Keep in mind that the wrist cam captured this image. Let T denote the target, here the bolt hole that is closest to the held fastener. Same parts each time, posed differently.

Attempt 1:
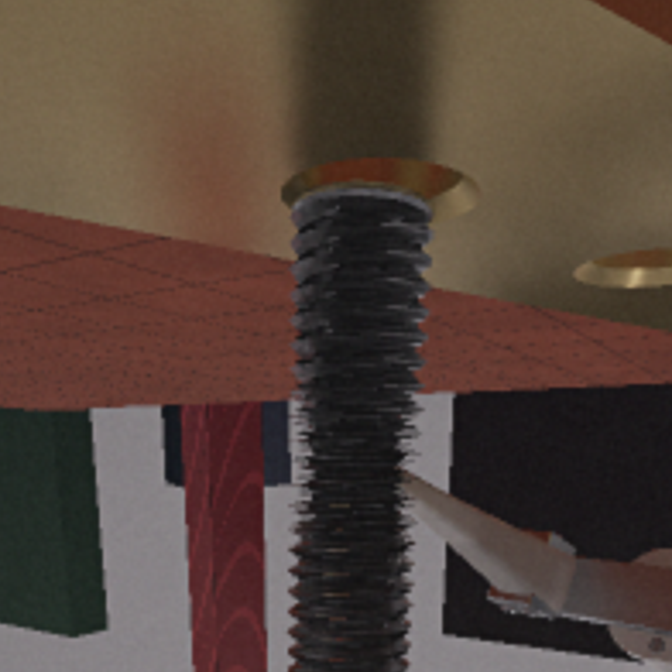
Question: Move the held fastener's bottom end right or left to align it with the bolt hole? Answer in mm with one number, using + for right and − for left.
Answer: +1.8
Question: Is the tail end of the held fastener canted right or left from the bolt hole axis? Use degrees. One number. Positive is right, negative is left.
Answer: -1
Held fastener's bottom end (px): (363, 206)
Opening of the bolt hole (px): (380, 198)

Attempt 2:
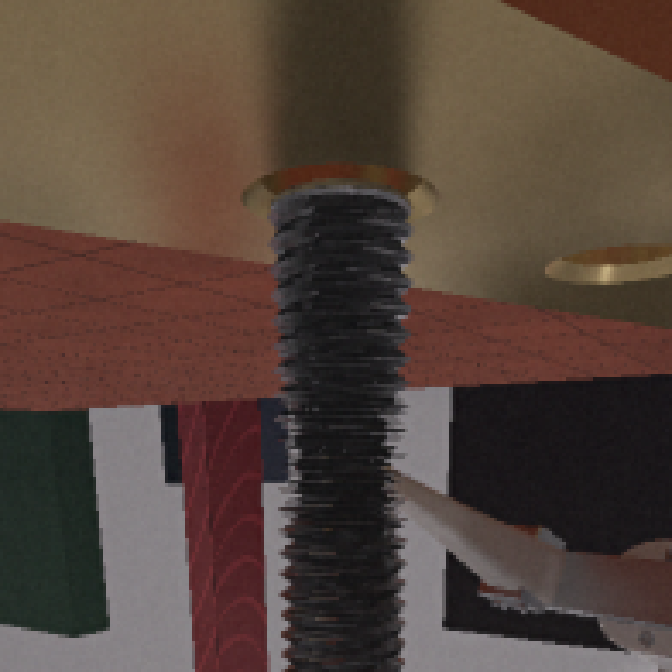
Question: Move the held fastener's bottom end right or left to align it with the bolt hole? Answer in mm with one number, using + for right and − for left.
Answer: 0.0
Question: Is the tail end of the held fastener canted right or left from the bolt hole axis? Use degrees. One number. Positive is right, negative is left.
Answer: 0
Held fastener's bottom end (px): (341, 203)
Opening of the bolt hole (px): (341, 201)

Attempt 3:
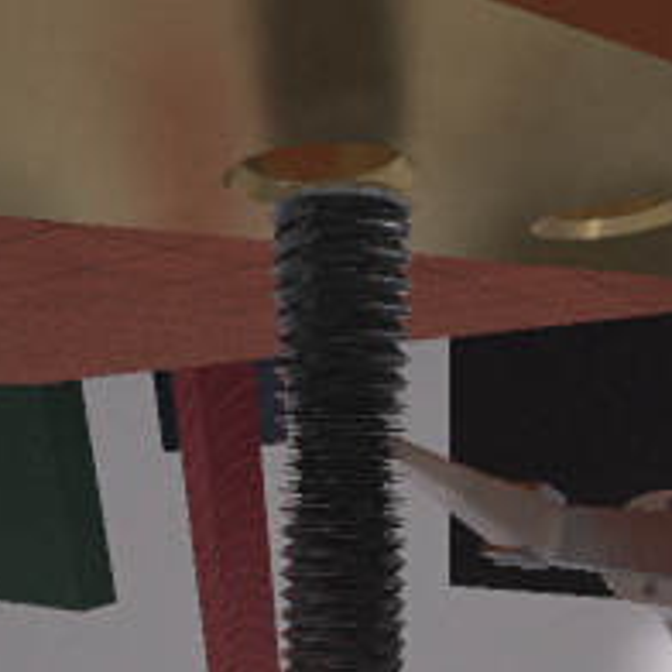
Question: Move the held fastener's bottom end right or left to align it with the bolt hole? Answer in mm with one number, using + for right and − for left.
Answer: -2.0
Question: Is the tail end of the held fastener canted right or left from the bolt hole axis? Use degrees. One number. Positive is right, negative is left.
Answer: -3
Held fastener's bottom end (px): (341, 203)
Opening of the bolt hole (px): (321, 178)

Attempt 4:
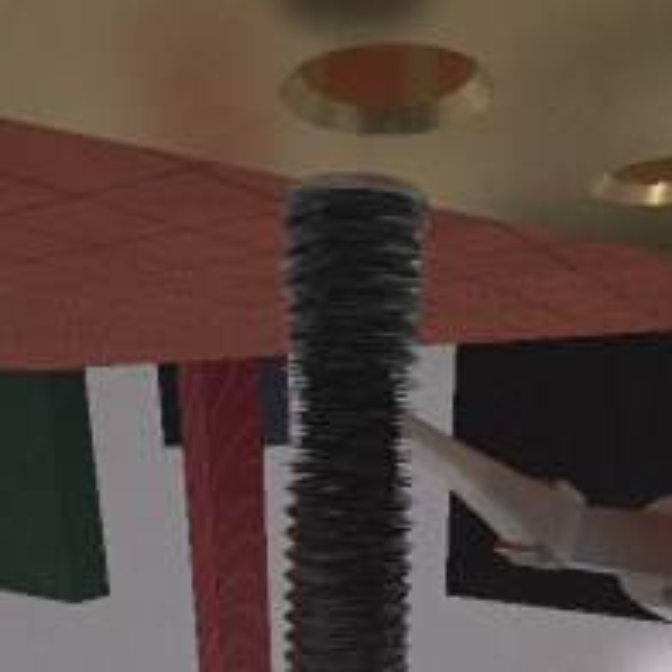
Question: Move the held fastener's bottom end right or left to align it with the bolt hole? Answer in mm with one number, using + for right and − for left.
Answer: +3.3
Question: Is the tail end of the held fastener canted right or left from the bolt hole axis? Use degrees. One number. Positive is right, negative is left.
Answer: -1
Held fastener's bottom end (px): (354, 195)
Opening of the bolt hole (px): (387, 96)

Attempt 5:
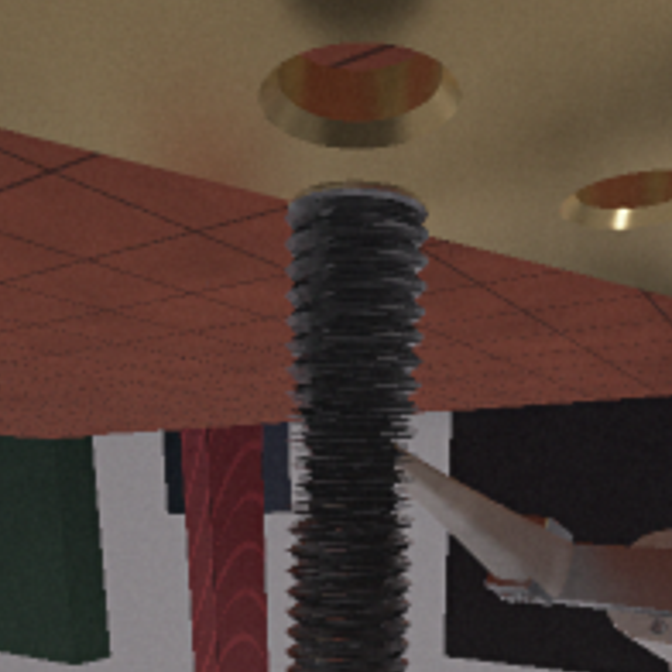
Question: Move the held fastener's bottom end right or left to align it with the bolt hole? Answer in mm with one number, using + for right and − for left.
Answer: +0.1
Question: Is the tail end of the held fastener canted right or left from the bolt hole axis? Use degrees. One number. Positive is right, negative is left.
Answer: -2
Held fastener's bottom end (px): (358, 206)
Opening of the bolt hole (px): (359, 102)

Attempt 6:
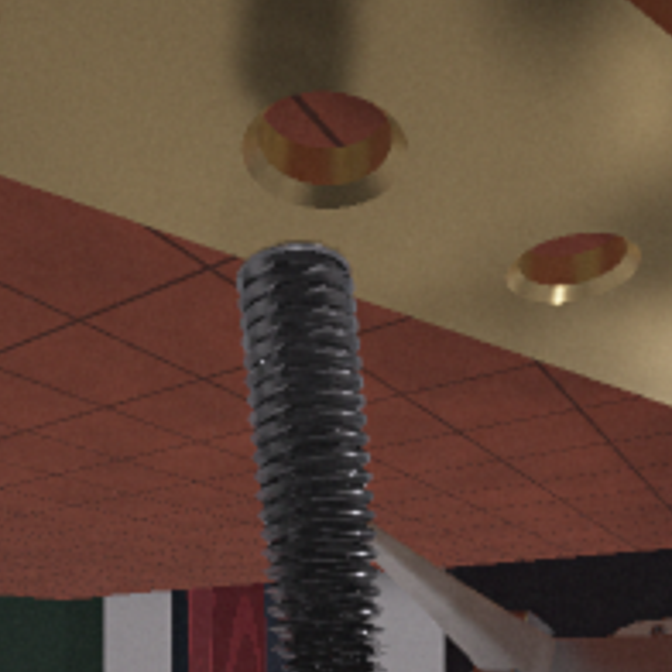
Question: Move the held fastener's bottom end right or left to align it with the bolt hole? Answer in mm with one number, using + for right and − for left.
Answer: +4.2
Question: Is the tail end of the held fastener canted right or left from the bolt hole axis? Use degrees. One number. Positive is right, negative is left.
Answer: +5
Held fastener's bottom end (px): (294, 272)
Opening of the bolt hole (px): (325, 156)

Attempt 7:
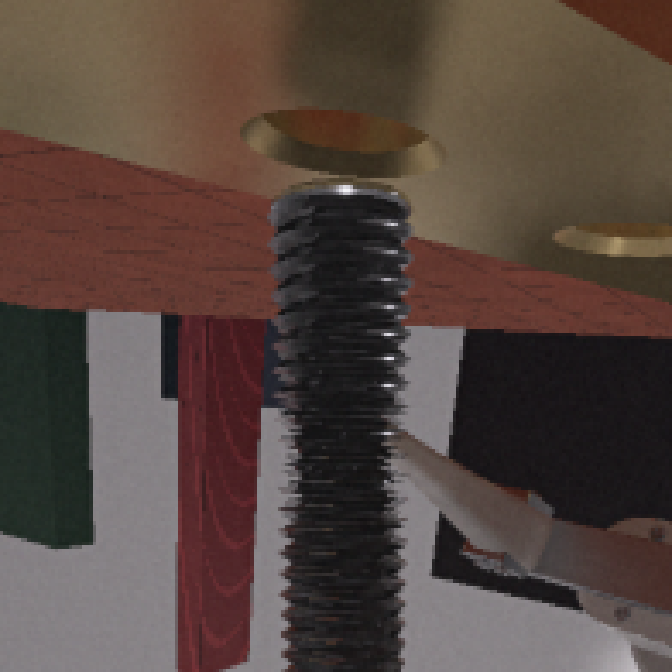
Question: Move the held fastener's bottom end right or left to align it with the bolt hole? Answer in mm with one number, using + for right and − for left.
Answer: -0.1
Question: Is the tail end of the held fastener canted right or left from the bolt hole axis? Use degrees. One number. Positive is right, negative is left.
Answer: +5
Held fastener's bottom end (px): (341, 203)
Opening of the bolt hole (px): (344, 147)

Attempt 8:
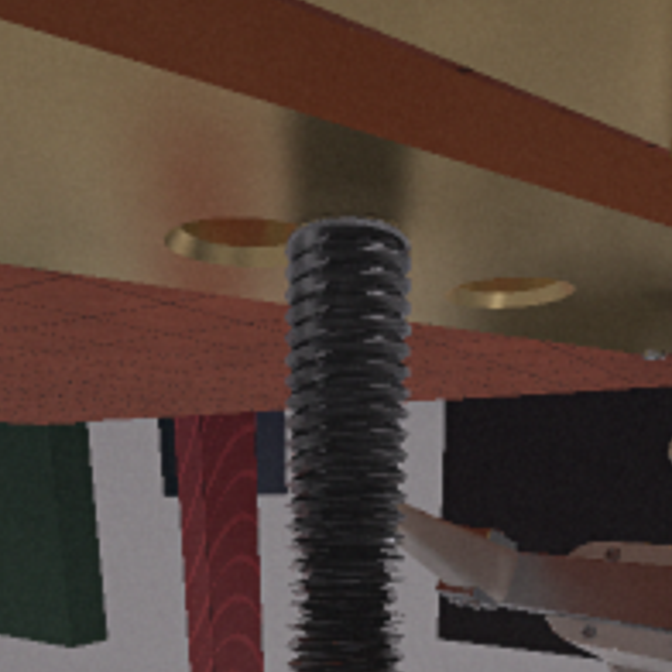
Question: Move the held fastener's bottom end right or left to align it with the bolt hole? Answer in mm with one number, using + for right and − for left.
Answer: -13.0
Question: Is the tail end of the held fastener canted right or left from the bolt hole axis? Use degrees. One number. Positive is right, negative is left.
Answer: -1
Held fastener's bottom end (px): (349, 242)
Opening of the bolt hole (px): (247, 244)
